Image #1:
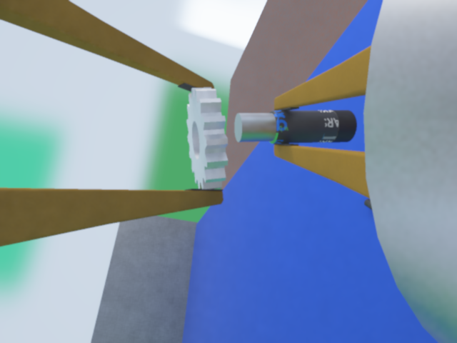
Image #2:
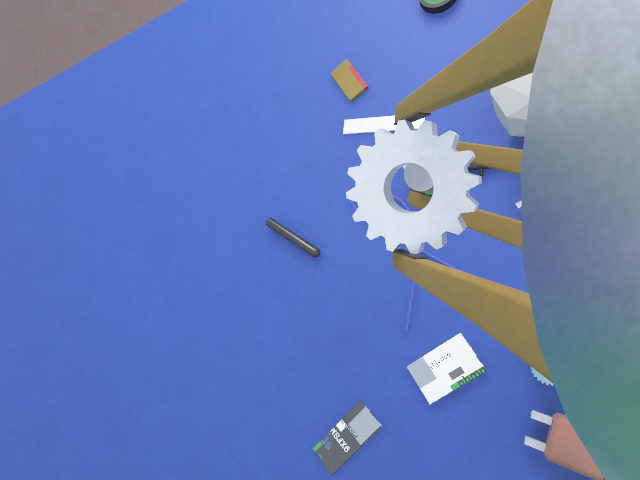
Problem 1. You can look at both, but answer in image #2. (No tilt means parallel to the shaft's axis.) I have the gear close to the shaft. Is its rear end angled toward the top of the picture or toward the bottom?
Bottom
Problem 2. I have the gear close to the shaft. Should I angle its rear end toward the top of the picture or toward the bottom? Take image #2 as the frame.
Top
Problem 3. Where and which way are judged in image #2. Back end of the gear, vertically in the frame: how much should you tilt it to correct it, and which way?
3.1°, up
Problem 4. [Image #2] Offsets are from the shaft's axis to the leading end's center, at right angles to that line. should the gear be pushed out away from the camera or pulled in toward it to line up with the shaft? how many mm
pushed out away from the camera, 1.6 mm
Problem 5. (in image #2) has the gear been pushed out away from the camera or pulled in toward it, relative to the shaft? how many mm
pulled in toward the camera, 1.6 mm
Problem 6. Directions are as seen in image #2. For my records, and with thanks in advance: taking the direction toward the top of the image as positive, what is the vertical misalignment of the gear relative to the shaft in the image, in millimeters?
-5.3 mm
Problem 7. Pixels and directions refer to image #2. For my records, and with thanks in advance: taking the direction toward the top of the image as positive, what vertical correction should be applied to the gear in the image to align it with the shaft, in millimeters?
+5.3 mm
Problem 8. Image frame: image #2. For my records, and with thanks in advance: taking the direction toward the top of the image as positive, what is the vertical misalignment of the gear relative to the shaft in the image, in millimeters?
-5.3 mm
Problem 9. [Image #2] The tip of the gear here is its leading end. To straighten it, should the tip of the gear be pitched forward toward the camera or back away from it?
The tip should be pitched forward toward the camera.
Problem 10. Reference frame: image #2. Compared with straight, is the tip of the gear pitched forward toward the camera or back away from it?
The tip is pitched back away from the camera.
